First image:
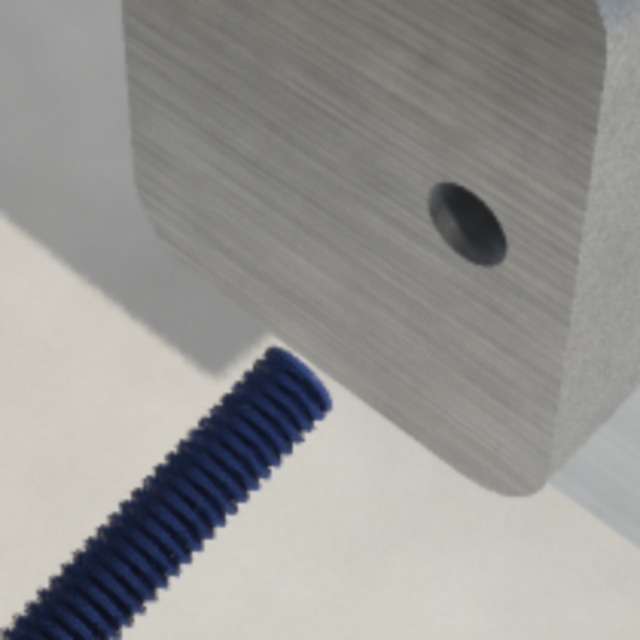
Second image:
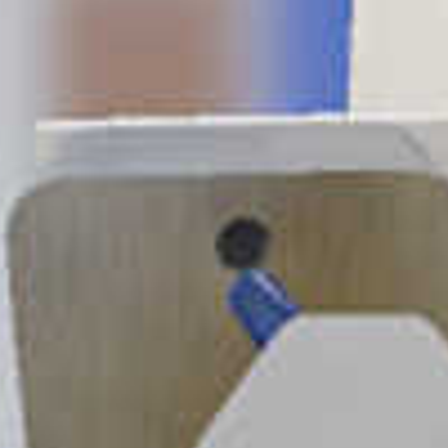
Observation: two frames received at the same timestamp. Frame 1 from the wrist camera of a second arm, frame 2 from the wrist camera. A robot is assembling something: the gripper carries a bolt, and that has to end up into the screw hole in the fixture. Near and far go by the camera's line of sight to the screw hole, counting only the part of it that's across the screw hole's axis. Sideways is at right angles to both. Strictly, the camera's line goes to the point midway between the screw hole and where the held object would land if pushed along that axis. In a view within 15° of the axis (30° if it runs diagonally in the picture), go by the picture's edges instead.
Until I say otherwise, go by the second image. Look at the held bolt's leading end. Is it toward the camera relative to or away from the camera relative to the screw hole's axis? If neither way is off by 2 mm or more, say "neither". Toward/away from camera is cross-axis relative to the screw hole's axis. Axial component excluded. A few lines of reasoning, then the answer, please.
The second image: tip at (253, 294), screw hole at (244, 245)
The first image: tip at (301, 376), screw hole at (466, 224)
Let g be the gap along the axis, d the offset away from the second image's camera, and s the offset to the right in the second image
s ≈ 0.5 mm
In the second image it looks 7.2 mm out along the axis: 0.3 g + 0.95 d = 7.2
In the first image it looks 19.8 mm out along the axis: 0.83 g + 0.29 d + 0.47 s = 19.8
Solving: g = 23.5 mm, d = 0.2 mm
Answer: neither

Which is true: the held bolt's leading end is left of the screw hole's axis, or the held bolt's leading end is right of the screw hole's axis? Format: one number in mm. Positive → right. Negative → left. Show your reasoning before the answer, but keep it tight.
Tip at (253, 294), screw hole at (244, 245)
Gap along the axis ≈ 23.5 mm
Pushed straight in, it lands at (247, 245)
Its miss has a component of 3.3 px right
Scale that way ≈ 6.06 px/mm
Offset = 3.3 / 6.06 = 0.5 mm
Answer: 0.5

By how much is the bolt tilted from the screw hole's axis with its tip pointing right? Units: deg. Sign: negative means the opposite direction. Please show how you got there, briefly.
Tip at (253, 294)
10 mm back along its center line: (271, 318)
If it were straight, that would be at (256, 319)
The difference has a component of 14.6 px right
At about 7.22 px/mm, that's 14.6 / 7.22 = 2.0 mm
Its tail end leans asin(2.0 / 10) = 12° that way, so its tip points left
Answer: -12
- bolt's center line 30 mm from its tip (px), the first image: (58, 636)
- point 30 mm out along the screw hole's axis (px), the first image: (251, 418)
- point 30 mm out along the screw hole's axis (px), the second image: (251, 310)
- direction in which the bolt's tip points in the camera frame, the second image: [-0.32, -0.32, 0.89]
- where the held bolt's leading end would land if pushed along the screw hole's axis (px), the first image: (466, 228)
